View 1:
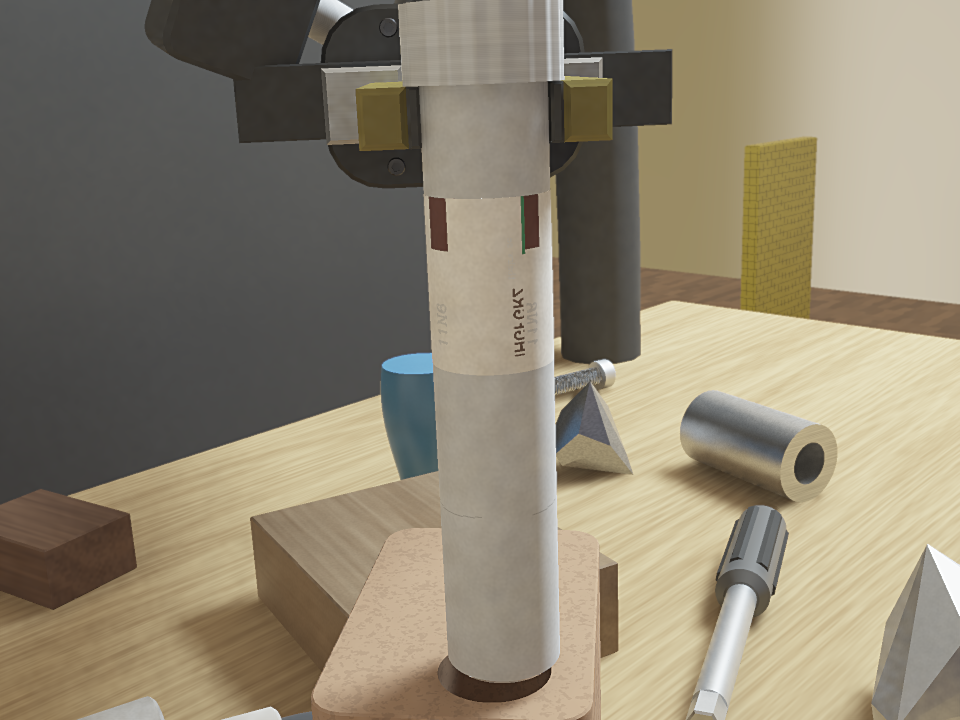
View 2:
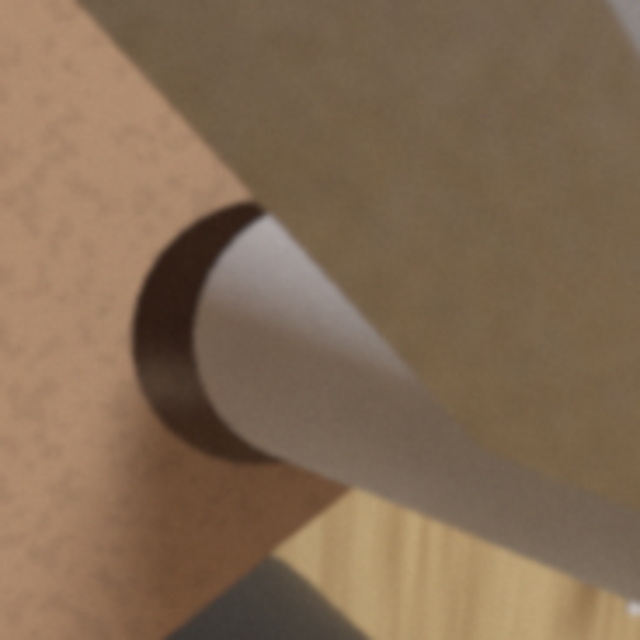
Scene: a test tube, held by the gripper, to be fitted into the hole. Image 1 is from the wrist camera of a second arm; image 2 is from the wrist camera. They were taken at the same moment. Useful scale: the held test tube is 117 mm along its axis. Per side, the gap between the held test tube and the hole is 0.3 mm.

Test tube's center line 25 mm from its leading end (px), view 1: (499, 532)
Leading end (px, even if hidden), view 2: (319, 330)
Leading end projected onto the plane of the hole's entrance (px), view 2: (289, 318)

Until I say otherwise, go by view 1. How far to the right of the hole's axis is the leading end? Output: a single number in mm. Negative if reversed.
1.9

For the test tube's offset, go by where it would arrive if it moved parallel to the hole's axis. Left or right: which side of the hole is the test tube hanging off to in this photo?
right
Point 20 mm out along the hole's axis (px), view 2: (473, 414)
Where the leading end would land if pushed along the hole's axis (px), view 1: (504, 669)
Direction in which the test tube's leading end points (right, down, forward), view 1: [0.04, 0.96, 0.26]
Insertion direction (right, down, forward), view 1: [0.04, 0.96, 0.26]
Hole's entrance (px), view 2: (272, 334)

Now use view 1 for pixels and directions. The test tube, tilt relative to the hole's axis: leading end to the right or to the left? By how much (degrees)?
0°
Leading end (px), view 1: (504, 655)
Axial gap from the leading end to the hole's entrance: 3.0 mm
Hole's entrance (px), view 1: (494, 670)
